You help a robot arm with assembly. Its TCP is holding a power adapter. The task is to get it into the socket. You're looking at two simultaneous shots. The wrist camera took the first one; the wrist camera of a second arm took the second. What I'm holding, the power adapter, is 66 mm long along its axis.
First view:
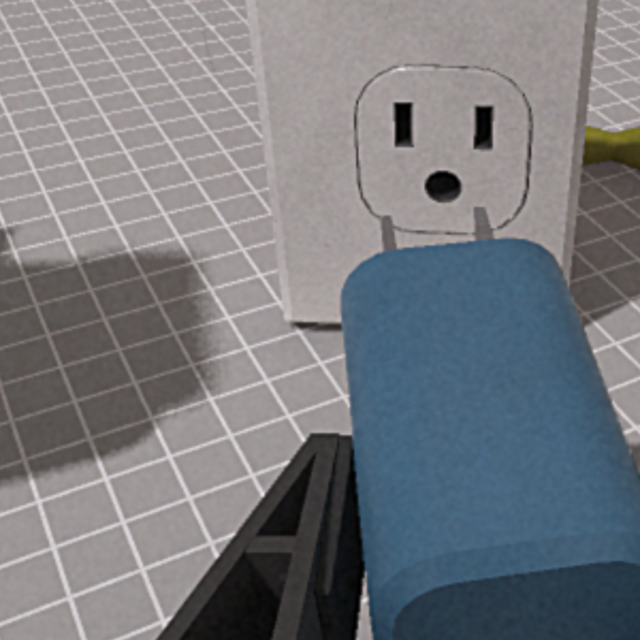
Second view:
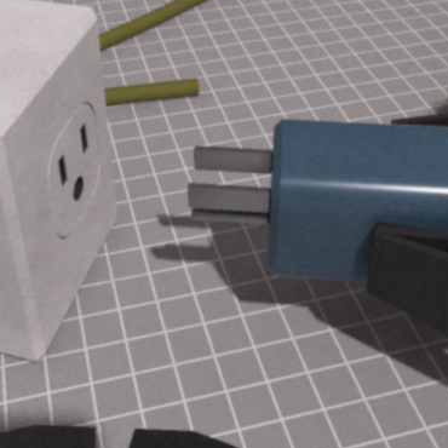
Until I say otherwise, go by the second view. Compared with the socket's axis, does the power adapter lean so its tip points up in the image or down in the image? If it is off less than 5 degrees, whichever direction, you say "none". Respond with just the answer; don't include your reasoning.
down

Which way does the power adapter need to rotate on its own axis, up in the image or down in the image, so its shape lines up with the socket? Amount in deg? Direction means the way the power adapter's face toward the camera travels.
up, 2 degrees

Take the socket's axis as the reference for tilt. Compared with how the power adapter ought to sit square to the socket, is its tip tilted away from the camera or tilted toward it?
Toward it

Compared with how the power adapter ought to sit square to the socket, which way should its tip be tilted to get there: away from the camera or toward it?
Away from the camera
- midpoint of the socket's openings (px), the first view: [443, 155]
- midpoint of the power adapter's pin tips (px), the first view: [434, 260]
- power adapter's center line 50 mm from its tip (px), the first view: [496, 534]
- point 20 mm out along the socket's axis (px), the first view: [437, 222]
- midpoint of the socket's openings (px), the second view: [76, 170]
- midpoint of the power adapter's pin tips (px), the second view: [191, 191]
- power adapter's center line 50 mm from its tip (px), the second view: [410, 205]
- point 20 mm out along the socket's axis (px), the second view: [153, 184]
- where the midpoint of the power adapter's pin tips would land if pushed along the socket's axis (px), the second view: [76, 170]
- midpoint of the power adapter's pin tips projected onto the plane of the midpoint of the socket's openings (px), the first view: [443, 156]
